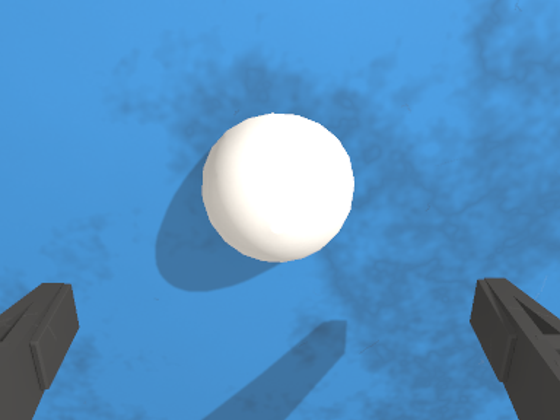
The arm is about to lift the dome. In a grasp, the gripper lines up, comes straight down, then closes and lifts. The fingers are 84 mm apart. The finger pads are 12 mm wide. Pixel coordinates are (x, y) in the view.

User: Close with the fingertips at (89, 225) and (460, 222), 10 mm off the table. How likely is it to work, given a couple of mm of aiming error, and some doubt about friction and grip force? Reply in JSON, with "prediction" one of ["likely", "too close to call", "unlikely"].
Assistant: {"prediction": "too close to call"}
